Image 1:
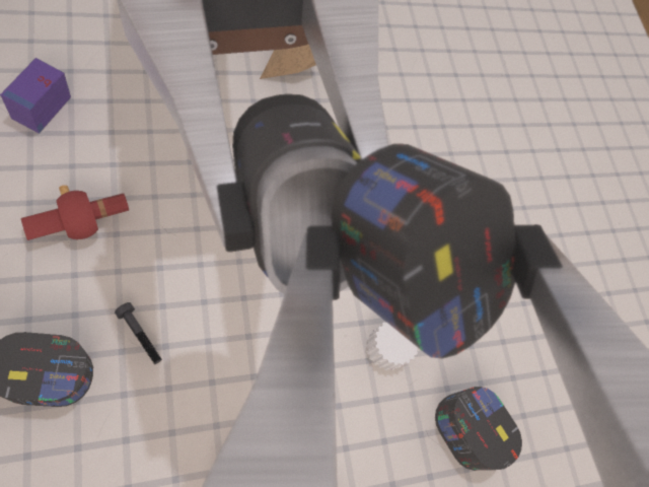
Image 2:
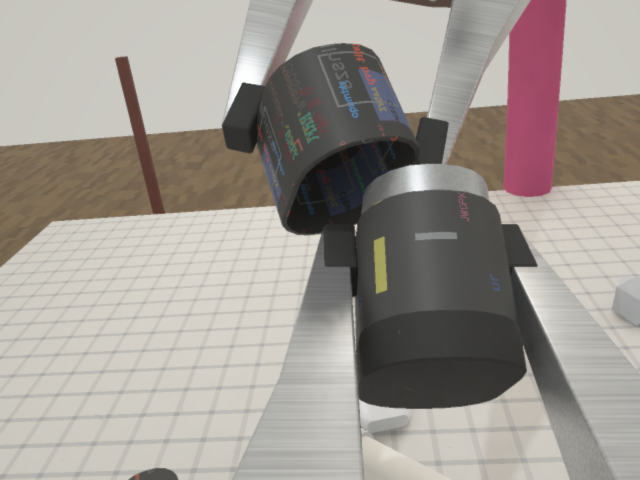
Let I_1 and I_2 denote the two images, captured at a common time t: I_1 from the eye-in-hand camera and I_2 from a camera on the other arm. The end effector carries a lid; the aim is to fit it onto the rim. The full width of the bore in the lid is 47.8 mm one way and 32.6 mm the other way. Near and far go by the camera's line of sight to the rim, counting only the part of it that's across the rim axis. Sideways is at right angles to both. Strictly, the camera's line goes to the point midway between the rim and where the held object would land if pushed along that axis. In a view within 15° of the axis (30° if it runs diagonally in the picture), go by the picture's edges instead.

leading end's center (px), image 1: (389, 228)
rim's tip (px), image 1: (318, 233)
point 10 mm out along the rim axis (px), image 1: (327, 252)
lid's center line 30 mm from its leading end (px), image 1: (464, 274)
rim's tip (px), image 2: (419, 213)
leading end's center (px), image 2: (348, 192)
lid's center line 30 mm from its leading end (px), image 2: (316, 107)
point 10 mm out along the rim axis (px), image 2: (416, 182)
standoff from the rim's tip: 5.6 mm
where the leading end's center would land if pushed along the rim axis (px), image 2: (348, 209)
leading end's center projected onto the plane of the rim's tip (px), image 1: (382, 218)

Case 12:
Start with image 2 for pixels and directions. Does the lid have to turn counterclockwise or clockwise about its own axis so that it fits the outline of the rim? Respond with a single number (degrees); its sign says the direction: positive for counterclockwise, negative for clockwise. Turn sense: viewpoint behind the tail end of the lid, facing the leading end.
-13.5

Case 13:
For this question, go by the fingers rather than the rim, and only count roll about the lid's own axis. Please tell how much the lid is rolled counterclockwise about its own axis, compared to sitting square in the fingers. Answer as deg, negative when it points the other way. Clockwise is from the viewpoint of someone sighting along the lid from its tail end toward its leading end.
16.0

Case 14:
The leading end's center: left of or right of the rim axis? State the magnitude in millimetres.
left, 19.2 mm

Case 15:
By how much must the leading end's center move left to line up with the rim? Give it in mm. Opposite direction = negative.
-19.2

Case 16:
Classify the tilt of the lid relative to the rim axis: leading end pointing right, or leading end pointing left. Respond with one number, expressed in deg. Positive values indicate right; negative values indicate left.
17.0

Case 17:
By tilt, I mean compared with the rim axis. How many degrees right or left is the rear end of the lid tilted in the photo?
17.0° left.

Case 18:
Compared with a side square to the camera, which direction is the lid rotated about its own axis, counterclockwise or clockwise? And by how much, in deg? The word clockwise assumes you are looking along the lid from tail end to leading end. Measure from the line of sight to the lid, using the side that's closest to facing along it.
counterclockwise, 25.9 degrees

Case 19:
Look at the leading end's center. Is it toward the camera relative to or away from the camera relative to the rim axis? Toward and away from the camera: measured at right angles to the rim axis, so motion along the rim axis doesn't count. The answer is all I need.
toward

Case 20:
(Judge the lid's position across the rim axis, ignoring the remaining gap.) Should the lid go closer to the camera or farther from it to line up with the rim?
Farther

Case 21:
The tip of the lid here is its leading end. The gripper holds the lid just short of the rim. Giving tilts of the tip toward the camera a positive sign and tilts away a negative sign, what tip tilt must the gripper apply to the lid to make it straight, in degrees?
+6.6°

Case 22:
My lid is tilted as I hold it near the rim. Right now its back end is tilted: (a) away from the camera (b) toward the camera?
b

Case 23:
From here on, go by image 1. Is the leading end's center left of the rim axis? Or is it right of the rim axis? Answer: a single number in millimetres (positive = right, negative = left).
18.5
